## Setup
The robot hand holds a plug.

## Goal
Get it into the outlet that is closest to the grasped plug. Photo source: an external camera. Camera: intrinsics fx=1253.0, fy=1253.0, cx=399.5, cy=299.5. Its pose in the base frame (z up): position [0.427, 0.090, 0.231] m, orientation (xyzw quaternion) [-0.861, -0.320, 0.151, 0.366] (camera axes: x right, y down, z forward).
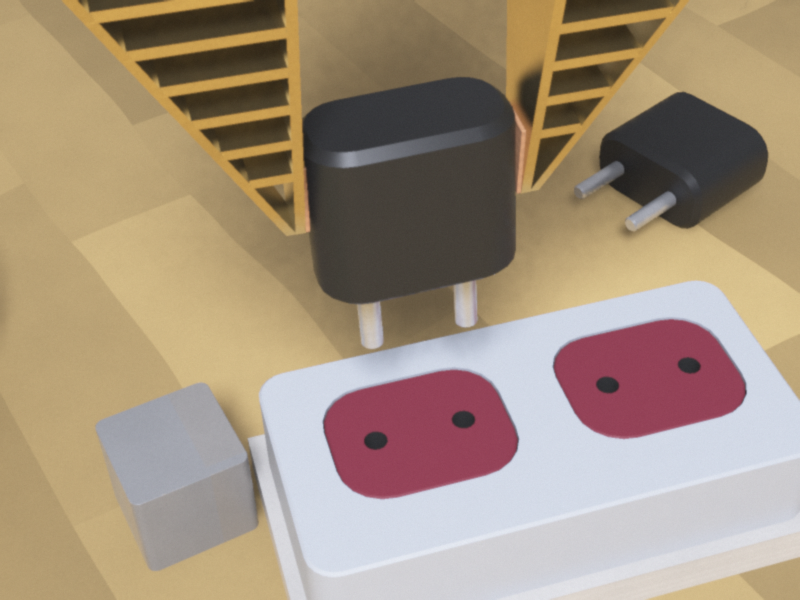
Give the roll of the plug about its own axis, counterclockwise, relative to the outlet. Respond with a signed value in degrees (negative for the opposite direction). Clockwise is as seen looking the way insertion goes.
-1

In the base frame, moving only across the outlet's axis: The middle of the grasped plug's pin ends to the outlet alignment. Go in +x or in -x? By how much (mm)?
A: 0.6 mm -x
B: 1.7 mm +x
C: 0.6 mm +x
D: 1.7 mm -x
B

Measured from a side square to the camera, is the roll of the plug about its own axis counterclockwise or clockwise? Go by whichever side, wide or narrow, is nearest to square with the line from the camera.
Counterclockwise

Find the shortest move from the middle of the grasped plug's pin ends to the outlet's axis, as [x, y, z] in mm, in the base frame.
[1.7, -2.5, 0.0]

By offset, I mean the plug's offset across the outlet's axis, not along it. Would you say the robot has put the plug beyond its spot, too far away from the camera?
Yes

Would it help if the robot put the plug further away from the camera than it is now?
No

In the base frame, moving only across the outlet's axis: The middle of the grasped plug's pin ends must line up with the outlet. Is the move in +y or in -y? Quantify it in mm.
-y, 2.5 mm

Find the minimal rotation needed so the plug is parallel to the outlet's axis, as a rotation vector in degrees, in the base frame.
[1, 4, 0]

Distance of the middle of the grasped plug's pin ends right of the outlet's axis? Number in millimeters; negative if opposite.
0.4

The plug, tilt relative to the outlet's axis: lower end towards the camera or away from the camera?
Towards

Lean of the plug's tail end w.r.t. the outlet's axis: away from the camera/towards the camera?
Away

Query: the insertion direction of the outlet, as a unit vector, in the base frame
[0.00, 0.00, -1.00]

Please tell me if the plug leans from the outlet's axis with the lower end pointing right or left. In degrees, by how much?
Right, 2°

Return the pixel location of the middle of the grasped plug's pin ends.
(419, 332)

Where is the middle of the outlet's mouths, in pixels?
(419, 430)

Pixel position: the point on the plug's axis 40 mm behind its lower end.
(407, 161)

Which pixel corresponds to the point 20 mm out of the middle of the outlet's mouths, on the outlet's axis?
(418, 363)

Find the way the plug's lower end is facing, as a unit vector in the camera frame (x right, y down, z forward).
[0.06, 0.76, 0.64]

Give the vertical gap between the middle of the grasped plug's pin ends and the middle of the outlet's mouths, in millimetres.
25.5 mm

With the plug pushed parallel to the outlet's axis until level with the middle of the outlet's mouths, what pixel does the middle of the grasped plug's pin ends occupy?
(421, 418)
